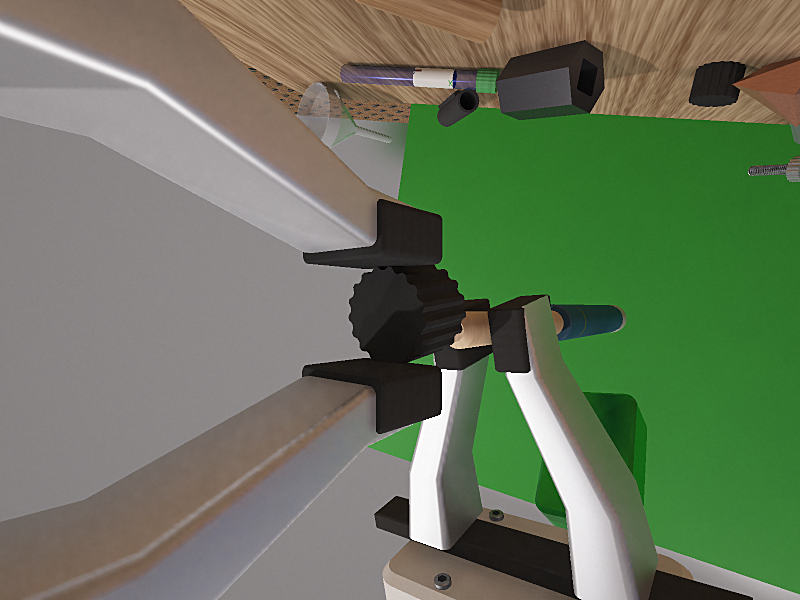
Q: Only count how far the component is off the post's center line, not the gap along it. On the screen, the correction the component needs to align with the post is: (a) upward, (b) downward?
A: (b) downward
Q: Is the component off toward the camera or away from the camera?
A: toward the camera
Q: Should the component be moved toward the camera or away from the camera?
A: away from the camera
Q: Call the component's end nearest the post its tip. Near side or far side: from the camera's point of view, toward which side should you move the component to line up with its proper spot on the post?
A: Far side
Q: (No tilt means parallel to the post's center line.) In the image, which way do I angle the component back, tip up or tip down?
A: Tip down
